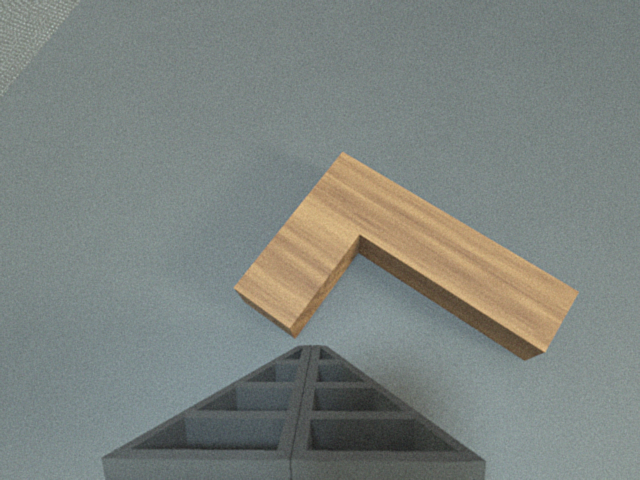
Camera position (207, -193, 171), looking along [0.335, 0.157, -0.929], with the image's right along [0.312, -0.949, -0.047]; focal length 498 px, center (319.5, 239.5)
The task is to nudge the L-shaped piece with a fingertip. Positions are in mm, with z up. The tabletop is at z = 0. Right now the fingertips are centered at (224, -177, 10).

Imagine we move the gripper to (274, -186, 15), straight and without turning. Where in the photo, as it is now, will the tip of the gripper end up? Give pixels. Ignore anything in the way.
(385, 225)

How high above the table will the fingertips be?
15 mm

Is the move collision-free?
No.
